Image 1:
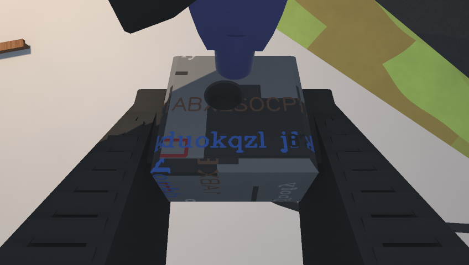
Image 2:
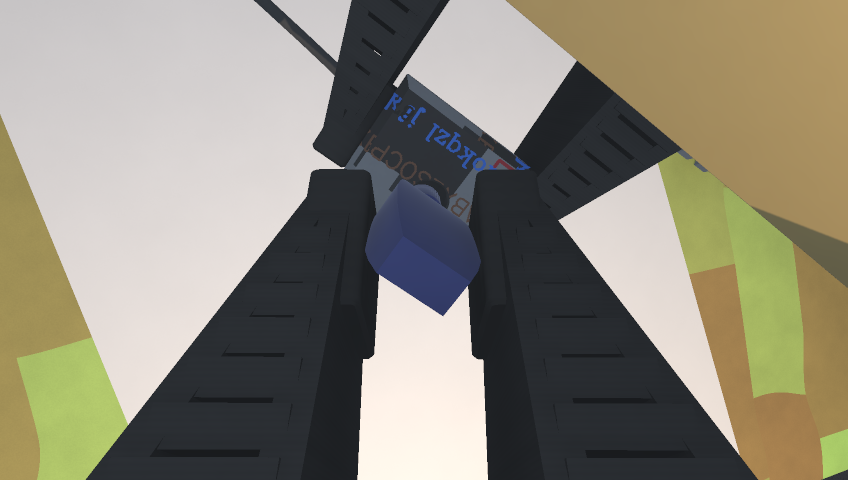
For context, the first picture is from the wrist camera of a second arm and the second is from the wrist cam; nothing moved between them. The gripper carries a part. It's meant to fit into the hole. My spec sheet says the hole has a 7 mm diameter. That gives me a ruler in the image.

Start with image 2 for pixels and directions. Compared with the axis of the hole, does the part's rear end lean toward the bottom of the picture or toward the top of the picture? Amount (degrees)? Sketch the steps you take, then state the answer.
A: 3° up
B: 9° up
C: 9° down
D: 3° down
Tip at [421, 202]
30 mm back along its center line: [423, 264]
If it were straight, that would be at [421, 277]
The difference has a component of 13.4 px toward the top of the picture
At about 8.97 px/mm, that's 13.4 / 8.97 = 1.5 mm
Its rear end leans asin(1.5 / 30) = 3° that way, so its tip points toward the bottom of the picture
Final answer: A
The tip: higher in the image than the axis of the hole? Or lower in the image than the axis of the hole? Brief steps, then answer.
Tip at [421, 202], hole at [428, 200]
Gap along the axis ≈ 7.4 mm
Pushed straight in, it lands at [421, 191]
Its miss has a component of 8.4 px toward the top of the picture
Scale that way ≈ 5.4 px/mm
Offset = 8.4 / 5.4 = 1.6 mm
Final answer: Higher
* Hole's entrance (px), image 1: [224, 94]
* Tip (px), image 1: [234, 66]
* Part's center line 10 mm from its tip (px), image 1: [235, 9]
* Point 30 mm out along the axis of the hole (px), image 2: [431, 264]
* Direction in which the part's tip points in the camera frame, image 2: [-0.01, -0.29, 0.96]
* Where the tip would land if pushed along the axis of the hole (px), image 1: [234, 97]
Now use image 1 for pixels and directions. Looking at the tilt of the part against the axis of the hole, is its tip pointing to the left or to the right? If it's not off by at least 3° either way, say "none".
none
